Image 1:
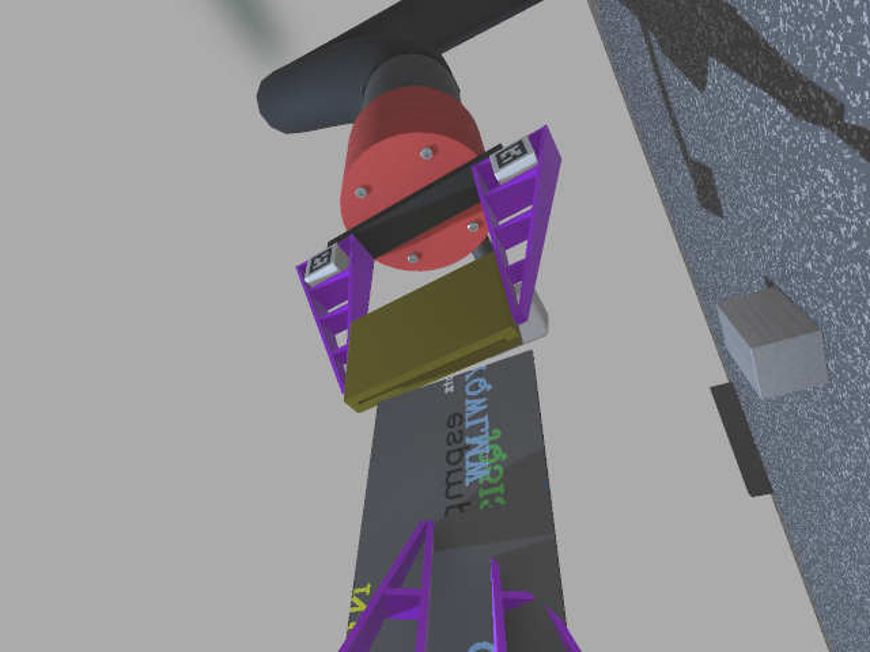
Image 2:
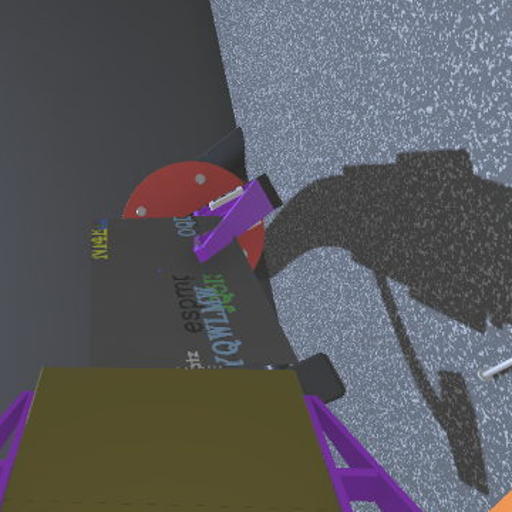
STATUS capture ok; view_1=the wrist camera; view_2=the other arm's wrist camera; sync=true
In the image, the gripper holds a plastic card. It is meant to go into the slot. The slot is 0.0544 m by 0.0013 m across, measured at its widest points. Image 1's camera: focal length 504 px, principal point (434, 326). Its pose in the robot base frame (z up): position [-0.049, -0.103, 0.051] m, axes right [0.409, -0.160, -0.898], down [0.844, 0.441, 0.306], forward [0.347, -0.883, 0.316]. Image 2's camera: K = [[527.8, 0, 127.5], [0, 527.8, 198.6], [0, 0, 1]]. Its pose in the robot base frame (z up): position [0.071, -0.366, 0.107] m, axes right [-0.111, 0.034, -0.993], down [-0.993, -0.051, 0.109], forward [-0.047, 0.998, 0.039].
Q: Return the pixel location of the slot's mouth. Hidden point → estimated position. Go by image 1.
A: (429, 373)

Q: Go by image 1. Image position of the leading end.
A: (449, 378)

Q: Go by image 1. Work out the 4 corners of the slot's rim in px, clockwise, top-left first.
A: (360, 401), (503, 339), (504, 342), (363, 403)

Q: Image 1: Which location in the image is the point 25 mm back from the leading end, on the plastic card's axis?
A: (448, 452)

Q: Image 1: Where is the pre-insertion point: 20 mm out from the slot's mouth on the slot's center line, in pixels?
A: (432, 425)

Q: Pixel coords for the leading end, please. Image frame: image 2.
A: (195, 367)

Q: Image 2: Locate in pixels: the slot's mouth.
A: (166, 382)

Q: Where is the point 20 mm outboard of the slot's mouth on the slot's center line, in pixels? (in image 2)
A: (166, 330)

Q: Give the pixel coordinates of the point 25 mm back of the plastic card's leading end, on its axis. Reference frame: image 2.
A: (181, 309)

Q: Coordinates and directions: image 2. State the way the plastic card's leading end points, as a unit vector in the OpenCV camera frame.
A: [0.06, 0.41, -0.91]

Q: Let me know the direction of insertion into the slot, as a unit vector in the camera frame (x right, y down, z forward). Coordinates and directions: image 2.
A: [-0.06, 0.41, -0.91]

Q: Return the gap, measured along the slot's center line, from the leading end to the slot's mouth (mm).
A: 6.0

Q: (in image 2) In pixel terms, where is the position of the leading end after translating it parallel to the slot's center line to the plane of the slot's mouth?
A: (196, 385)

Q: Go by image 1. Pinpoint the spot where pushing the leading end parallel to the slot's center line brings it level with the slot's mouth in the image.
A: (448, 363)

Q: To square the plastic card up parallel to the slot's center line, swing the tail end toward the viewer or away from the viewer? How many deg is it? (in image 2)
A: 0.7 degrees away

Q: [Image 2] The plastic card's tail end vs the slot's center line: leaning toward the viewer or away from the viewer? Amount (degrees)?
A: 0.7 degrees toward

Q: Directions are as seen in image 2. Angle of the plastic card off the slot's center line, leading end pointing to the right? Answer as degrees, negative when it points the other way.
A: 6.5

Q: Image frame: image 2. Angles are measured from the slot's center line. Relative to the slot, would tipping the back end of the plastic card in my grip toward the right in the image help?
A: Yes

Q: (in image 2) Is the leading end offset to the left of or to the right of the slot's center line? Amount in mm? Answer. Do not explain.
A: 7.4 mm right

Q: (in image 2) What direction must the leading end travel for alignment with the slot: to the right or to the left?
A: left

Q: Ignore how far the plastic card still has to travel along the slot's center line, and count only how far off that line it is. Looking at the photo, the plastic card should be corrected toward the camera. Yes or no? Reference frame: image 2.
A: Yes

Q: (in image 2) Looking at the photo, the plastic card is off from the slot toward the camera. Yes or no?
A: No

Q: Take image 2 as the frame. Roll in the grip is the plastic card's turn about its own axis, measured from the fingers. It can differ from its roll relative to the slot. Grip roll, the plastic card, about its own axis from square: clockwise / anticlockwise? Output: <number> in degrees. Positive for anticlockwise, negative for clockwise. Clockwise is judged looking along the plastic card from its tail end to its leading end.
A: 30.0

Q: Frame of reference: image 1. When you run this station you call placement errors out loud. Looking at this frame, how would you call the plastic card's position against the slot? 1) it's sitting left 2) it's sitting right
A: 2

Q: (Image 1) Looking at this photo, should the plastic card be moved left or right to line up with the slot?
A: It should be moved left.
